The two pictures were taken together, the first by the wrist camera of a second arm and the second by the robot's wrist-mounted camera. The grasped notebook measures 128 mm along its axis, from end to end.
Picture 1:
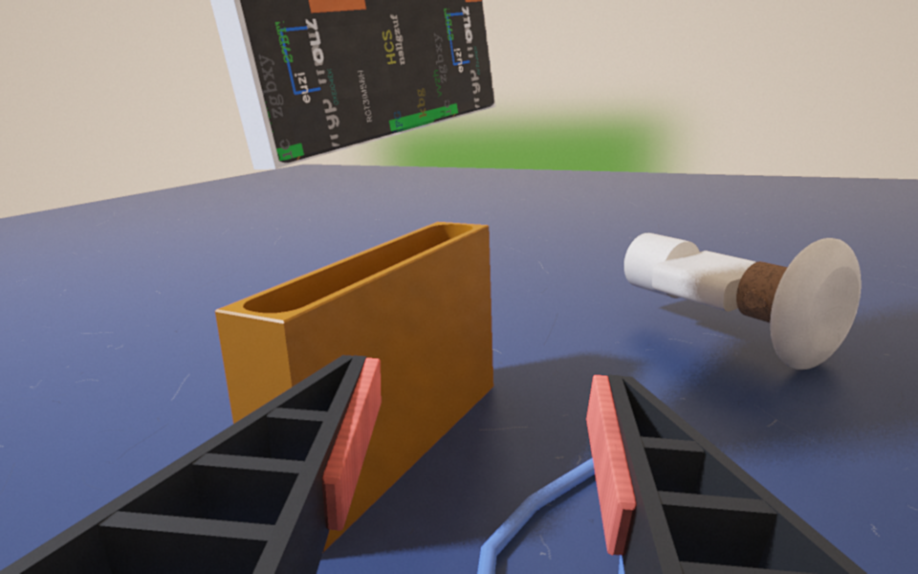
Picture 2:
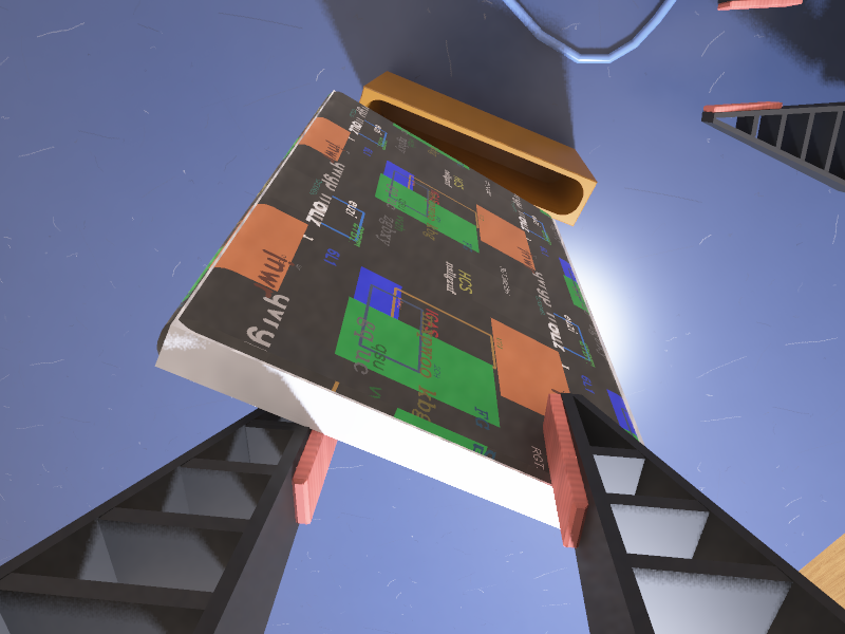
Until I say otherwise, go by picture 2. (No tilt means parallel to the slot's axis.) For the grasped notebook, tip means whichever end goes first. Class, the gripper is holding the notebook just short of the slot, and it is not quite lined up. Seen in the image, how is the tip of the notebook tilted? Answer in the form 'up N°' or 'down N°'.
up 5.6°
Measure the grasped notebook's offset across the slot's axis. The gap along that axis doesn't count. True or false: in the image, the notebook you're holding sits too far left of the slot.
True
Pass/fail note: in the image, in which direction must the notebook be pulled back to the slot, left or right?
Right
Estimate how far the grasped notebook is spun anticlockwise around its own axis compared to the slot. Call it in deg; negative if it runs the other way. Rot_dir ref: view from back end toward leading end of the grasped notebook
-9.8
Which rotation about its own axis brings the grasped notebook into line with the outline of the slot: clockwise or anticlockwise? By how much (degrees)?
anticlockwise, 9.8°
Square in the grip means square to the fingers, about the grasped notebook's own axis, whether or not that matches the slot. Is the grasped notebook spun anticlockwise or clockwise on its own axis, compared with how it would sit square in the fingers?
clockwise
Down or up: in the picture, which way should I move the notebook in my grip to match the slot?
down
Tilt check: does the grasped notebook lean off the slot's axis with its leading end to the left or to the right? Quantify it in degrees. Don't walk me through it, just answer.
left, 3.6°
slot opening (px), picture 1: (380, 258)
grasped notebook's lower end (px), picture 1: (396, 132)
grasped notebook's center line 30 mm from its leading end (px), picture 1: (375, 15)
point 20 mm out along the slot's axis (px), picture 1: (374, 186)
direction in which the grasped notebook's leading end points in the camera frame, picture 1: [0.15, 0.93, 0.34]
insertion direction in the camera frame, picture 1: [0.04, 0.95, 0.30]
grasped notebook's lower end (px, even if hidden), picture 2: (443, 167)
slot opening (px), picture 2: (473, 159)
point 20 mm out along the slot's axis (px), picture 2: (472, 172)
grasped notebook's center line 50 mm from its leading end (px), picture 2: (444, 232)
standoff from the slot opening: 33.2 mm
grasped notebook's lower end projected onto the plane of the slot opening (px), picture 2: (448, 146)
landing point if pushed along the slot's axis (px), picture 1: (404, 249)
